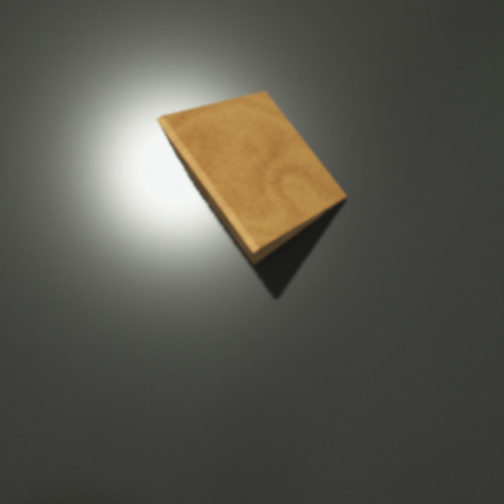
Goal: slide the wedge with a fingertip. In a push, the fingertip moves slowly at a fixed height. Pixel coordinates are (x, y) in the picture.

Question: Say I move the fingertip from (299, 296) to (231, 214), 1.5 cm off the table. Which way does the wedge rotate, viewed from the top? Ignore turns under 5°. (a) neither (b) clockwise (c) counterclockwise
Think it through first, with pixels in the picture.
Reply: In the picture, it goes mostly up.
The center of mass is at (245, 177).
The push's line passes left of the center of mass.
Pushing up, left of the center of mass, turns it clockwise.
Answer: b
